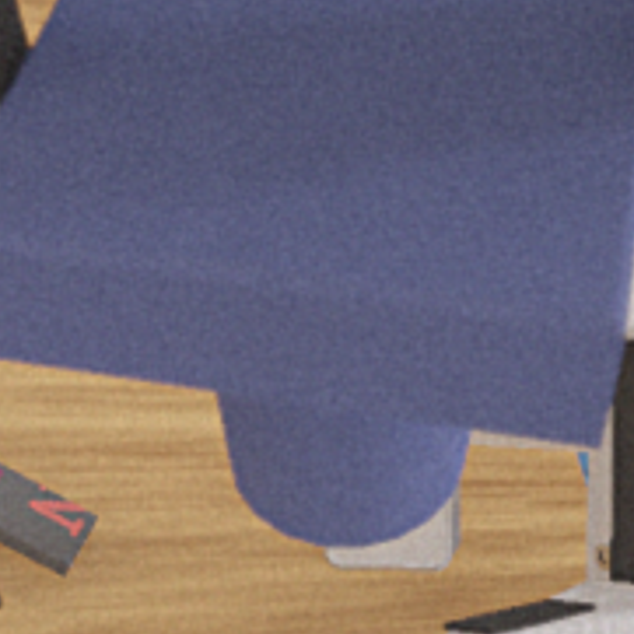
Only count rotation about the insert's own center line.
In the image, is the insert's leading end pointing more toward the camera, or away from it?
away
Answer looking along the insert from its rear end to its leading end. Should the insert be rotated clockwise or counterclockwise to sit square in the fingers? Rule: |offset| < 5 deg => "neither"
counterclockwise
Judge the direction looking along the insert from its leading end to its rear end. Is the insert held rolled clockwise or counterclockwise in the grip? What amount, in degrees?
10 deg counterclockwise
